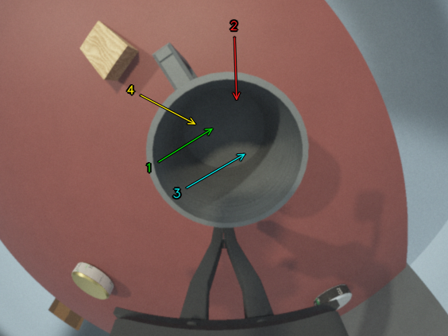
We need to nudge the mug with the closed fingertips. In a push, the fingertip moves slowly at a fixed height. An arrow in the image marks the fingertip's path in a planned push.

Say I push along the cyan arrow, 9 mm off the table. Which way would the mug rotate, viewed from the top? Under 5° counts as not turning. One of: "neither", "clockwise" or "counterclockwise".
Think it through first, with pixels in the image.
The push goes from (186, 187) to (244, 154).
In the image, it goes mostly right.
The center of mass is at (221, 130). Projected to the push's height, it's at (220, 125).
The push's line passes below the center of mass.
Pushing right, below the center of mass, turns it counterclockwise.
Answer: counterclockwise
